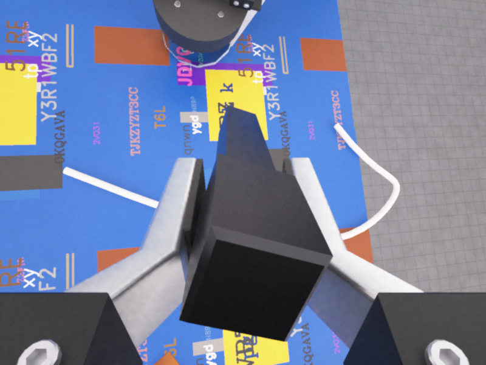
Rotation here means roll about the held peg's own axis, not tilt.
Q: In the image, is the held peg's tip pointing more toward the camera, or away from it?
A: Away
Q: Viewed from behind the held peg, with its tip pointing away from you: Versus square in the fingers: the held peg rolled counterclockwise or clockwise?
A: Clockwise
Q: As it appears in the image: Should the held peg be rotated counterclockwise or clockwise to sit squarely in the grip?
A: Counterclockwise
